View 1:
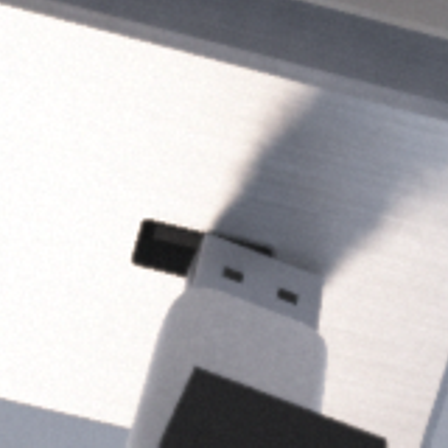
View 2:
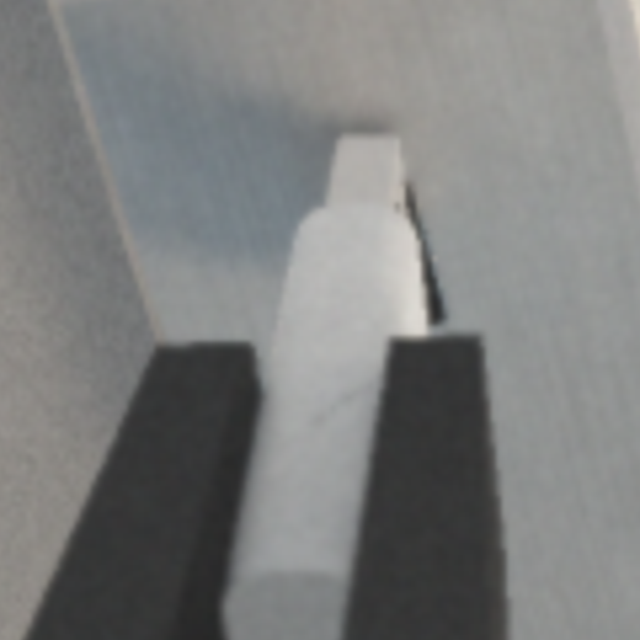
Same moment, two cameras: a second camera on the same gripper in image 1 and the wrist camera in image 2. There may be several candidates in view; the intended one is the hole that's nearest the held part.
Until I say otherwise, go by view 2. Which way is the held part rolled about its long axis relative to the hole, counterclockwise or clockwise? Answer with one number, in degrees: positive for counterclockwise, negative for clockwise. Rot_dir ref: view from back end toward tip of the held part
-7.9
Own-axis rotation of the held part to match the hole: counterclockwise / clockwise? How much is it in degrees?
Counterclockwise, 7.9°
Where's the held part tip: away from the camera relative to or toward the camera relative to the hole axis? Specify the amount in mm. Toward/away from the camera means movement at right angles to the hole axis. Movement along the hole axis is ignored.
Toward, 5 mm
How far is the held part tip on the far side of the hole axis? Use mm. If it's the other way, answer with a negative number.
-5
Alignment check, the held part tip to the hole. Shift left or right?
Right
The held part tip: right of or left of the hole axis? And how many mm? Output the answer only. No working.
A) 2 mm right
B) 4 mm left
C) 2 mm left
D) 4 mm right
C
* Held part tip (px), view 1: (256, 274)
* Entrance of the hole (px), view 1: (201, 256)
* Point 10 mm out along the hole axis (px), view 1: (187, 312)
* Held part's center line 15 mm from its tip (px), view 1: (239, 363)
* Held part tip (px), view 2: (376, 205)
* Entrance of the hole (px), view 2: (396, 258)
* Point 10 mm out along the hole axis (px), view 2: (387, 329)
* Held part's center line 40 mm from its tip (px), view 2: (328, 533)
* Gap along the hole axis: 1 mm
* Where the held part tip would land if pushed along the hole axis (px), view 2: (377, 198)
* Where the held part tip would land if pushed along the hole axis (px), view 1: (257, 269)
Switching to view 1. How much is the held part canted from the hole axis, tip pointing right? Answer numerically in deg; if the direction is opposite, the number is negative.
0.0
